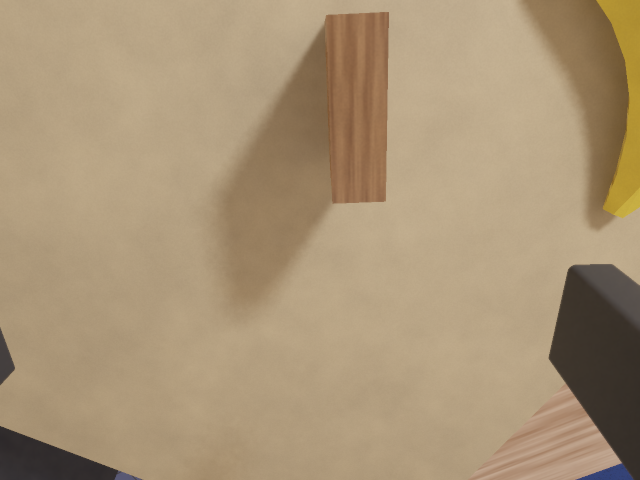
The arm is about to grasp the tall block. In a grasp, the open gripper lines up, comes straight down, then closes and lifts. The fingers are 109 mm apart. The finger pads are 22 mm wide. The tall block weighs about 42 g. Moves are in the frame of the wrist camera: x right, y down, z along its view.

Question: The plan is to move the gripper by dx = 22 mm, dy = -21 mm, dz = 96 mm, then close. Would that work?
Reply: No.

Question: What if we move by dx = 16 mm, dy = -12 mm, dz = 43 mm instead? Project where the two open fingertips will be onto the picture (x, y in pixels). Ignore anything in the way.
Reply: (159, 257) and (534, 249)
